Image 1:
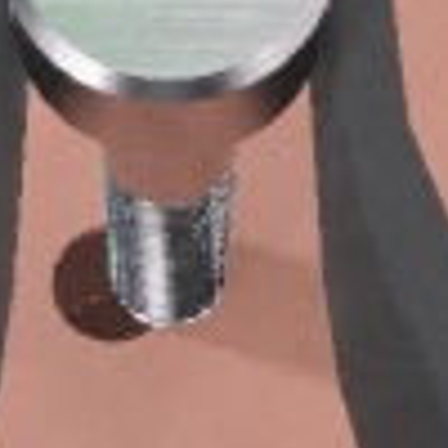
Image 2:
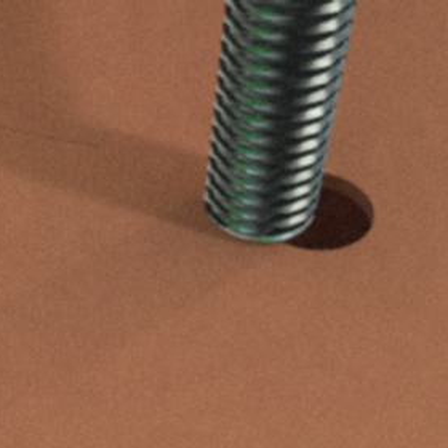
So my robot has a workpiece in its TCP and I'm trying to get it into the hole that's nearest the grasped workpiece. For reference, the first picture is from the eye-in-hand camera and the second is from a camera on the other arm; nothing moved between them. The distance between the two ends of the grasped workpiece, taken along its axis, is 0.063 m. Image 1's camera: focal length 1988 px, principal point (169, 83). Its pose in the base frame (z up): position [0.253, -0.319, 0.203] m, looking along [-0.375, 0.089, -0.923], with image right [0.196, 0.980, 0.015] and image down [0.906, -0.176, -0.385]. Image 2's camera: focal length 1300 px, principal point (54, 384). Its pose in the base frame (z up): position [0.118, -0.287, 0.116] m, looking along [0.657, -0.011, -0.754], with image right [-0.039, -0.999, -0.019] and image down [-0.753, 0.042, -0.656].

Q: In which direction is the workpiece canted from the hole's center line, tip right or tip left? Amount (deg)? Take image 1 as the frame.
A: right, 1°
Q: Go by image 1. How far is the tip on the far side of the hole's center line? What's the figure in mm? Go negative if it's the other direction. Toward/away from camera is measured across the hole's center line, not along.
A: +1
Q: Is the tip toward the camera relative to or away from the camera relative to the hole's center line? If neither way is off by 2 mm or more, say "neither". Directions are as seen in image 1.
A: neither
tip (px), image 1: (168, 273)
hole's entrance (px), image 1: (113, 282)
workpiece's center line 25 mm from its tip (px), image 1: (168, 173)
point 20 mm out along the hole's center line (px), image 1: (110, 206)
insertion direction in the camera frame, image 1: [-0.02, 0.39, 0.92]
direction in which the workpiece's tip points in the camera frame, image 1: [0.00, 0.39, 0.92]
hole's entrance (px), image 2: (313, 209)
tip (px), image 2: (258, 208)
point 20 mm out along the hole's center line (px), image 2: (348, 11)
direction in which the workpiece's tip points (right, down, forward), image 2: [0.00, 0.65, 0.76]
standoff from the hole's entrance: 0 mm
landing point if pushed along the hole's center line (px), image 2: (258, 210)
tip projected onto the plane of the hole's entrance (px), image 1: (168, 274)
